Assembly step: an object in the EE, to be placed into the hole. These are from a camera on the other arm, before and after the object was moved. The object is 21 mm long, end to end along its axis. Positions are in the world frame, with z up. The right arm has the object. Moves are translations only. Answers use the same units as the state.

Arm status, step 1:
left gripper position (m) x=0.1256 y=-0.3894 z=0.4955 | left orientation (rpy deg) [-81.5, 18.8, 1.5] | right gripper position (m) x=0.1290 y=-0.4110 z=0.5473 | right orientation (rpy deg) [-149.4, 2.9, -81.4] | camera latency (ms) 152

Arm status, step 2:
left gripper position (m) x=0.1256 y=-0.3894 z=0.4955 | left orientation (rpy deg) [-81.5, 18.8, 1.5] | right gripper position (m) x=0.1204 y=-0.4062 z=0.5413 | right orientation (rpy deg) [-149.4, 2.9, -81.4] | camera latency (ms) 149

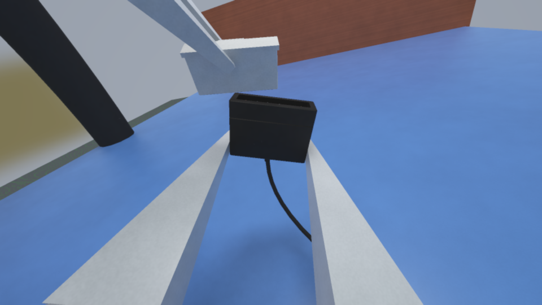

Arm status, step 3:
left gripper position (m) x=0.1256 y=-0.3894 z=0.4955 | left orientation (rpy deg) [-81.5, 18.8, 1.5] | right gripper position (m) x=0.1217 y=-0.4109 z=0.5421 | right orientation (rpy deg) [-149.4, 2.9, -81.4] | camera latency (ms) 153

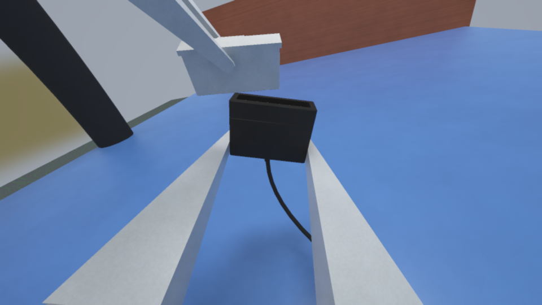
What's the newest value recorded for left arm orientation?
[-81.5, 18.8, 1.5]
